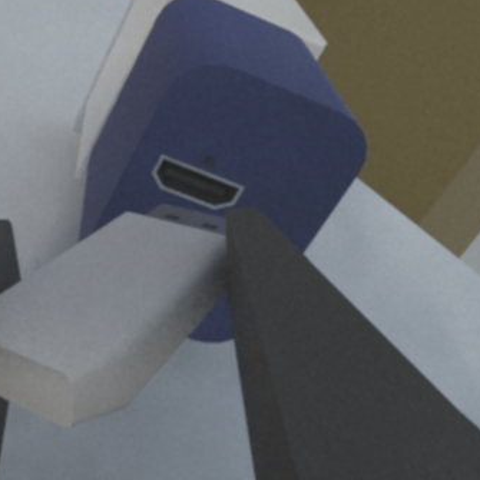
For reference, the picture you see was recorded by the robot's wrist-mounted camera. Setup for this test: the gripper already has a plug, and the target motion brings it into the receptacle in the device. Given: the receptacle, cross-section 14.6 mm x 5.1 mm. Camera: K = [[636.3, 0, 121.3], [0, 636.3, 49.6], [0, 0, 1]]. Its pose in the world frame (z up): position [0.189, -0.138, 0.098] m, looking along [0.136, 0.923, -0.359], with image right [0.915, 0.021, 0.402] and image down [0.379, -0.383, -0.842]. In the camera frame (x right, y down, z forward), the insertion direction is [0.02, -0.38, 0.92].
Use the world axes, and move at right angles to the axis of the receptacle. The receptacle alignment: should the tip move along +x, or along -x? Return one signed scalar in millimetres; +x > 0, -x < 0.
0
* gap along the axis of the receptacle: 11 mm
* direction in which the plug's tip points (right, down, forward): [0.53, -0.13, 0.84]
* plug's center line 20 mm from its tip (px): (137, 281)

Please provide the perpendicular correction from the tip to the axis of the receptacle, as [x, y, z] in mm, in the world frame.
[0.0, 0.0, -0.2]
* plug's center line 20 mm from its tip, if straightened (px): (217, 326)
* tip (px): (202, 225)

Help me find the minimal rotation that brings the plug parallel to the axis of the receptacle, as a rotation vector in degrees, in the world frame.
[-1, 0, 33]

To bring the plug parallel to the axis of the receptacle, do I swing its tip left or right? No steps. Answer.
left

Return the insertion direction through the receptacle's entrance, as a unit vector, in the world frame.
[0.00, 1.00, 0.00]

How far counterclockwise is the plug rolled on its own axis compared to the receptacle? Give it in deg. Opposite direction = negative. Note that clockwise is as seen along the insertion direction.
27.9
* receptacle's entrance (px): (195, 184)

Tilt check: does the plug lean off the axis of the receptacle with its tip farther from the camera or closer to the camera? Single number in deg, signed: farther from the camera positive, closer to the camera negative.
19.0

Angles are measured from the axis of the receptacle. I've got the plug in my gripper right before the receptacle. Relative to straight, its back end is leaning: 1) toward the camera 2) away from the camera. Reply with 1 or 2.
1
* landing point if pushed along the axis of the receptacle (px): (196, 184)
